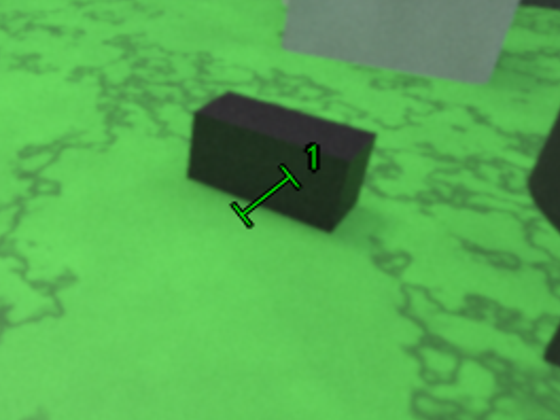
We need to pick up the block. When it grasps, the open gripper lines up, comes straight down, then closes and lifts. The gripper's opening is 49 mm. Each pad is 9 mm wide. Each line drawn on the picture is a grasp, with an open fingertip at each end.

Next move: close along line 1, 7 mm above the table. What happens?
A finger hits the block on the way in.
